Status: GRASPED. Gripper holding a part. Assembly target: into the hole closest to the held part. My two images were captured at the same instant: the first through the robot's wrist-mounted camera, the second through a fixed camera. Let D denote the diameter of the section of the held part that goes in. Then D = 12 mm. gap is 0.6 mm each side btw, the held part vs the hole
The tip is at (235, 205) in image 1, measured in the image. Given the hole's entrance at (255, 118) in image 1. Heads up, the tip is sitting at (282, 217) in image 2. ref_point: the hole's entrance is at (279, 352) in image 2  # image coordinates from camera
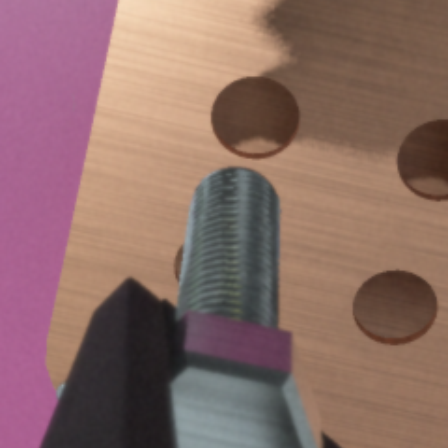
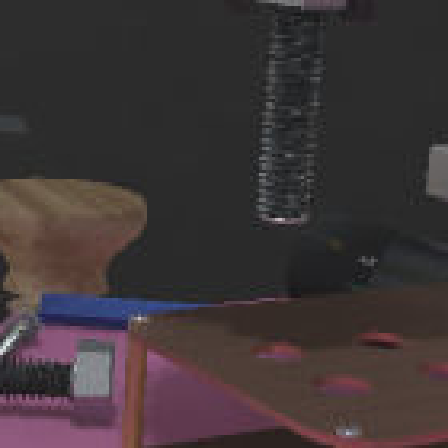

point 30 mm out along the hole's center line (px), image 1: (250, 202)
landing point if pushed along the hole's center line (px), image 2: (272, 353)
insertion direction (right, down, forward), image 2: [-0.10, 0.97, 0.23]
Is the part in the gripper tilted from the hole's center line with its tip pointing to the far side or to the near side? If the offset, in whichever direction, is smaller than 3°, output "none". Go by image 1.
none
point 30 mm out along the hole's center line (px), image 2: (289, 223)
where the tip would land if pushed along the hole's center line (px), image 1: (242, 116)
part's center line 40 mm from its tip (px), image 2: (297, 38)
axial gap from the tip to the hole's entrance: 31.5 mm
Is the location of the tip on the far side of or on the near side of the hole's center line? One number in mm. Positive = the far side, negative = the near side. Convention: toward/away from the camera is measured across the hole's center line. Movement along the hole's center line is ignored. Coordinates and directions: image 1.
-0.1
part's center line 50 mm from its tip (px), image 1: (220, 405)
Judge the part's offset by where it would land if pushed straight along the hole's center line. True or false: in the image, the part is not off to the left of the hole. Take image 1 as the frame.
False
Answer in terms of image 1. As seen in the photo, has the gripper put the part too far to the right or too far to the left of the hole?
It has put it too far to the left.
